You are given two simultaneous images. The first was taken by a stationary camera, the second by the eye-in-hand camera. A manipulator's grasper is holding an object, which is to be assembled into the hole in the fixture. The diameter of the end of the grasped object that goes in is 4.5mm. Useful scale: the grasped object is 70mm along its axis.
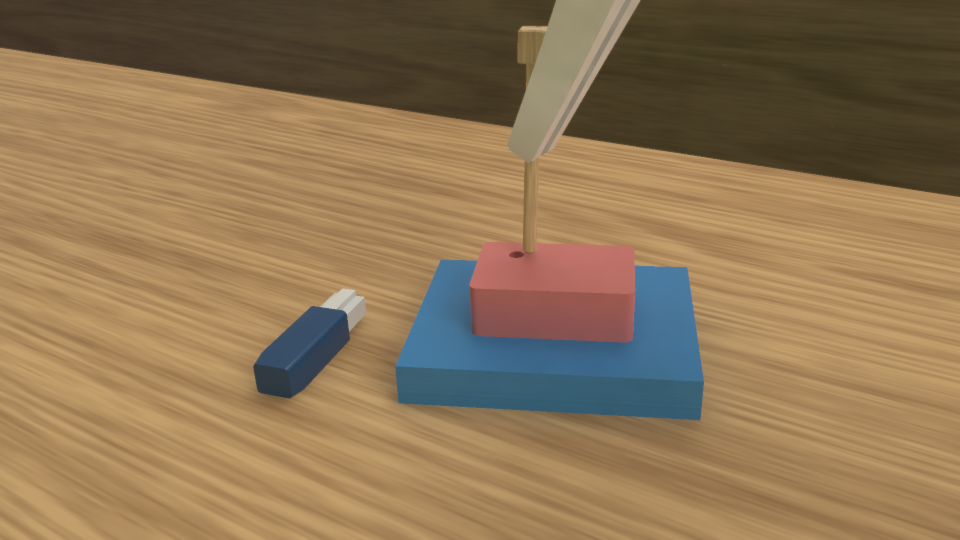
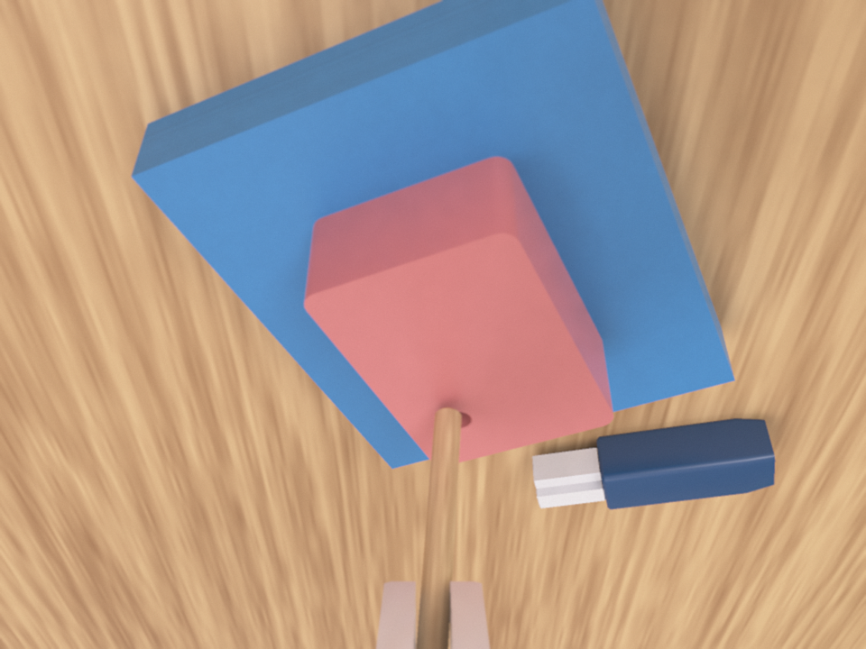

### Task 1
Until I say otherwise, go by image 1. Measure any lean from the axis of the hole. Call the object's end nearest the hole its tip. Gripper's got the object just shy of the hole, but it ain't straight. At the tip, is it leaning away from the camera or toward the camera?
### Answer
Toward

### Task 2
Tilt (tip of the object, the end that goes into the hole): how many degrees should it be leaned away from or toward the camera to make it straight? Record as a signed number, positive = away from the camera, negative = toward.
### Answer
3°

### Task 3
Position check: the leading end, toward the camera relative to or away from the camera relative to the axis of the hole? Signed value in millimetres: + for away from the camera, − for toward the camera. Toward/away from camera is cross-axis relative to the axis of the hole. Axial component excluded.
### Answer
-1

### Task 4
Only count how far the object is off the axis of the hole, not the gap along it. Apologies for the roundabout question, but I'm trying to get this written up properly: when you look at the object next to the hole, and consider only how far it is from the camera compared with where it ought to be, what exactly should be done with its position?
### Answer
Move it farther from the camera

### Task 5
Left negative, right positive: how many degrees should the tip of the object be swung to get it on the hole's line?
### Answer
2°

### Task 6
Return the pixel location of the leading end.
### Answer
[529, 251]

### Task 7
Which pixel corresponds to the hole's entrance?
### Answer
[516, 254]

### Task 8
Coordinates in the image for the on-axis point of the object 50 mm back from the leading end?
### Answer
[533, 97]

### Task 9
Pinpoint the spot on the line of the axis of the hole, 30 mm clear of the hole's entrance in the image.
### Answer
[514, 166]

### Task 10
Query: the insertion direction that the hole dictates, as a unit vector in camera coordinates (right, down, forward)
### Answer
[0.04, 0.90, 0.44]

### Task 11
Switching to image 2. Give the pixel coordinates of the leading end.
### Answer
[448, 413]

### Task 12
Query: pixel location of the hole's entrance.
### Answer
[456, 421]

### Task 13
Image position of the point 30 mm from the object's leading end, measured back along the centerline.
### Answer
[437, 578]

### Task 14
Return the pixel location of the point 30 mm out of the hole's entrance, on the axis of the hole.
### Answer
[460, 583]

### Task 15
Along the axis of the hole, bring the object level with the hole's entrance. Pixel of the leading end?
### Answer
[448, 406]

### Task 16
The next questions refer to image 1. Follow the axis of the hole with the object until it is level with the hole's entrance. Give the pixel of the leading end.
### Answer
[529, 255]
